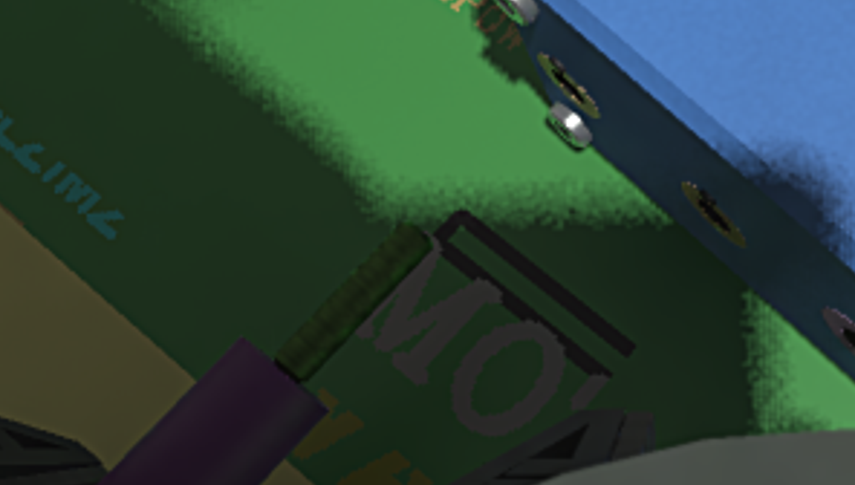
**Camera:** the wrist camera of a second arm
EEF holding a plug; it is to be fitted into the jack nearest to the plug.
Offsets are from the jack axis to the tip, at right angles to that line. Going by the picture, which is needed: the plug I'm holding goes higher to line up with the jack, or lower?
higher

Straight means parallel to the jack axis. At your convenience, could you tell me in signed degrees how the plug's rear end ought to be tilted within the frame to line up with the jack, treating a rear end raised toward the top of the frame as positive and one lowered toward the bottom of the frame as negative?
+4°

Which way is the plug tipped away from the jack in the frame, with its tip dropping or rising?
rising

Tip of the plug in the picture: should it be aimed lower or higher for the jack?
lower
